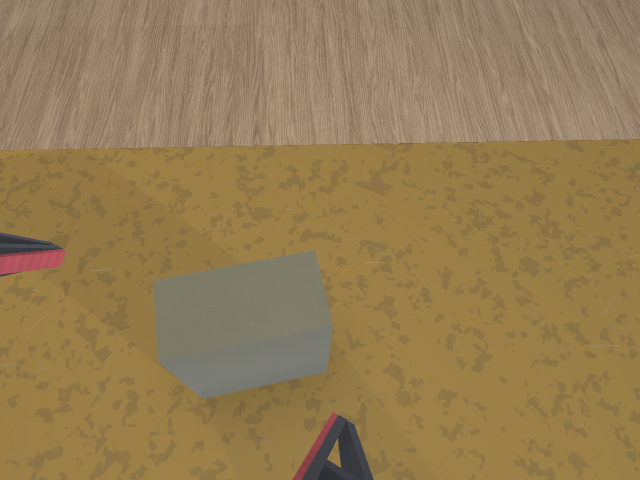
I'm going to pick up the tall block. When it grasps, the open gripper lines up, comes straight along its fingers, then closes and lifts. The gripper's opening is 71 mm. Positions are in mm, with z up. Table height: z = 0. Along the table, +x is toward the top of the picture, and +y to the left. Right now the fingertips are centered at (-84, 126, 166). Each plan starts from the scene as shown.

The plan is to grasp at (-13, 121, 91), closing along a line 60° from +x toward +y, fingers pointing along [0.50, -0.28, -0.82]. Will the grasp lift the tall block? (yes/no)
no

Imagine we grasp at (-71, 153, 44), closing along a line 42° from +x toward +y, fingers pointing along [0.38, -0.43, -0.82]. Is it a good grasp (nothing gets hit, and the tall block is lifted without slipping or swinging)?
No

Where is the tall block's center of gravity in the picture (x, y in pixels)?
(252, 332)

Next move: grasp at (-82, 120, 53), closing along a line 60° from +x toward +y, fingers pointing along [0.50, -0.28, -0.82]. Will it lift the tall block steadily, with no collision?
No.

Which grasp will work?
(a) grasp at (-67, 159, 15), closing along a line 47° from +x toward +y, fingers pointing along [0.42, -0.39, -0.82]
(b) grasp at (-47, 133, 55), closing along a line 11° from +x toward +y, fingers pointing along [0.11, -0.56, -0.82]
(b)

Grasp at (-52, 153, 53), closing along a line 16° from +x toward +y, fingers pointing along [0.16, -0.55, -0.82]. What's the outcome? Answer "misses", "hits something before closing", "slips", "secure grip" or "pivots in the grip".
secure grip

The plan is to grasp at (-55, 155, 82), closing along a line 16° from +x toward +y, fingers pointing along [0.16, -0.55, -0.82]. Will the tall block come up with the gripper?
Yes.

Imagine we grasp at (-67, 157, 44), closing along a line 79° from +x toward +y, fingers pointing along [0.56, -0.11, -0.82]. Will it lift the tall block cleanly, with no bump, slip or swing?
No.

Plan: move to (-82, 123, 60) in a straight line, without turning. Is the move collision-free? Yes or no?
No

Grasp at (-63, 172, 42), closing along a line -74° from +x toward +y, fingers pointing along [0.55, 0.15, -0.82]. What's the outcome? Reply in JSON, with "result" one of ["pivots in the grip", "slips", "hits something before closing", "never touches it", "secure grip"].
{"result": "hits something before closing"}

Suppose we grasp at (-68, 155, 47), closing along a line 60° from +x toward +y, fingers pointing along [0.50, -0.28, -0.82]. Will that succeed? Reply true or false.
false

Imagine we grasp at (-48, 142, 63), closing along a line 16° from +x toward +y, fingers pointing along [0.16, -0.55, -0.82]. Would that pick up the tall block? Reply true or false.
true

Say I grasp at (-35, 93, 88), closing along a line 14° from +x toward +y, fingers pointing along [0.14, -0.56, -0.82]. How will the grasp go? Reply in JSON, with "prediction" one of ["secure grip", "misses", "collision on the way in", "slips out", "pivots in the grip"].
{"prediction": "misses"}
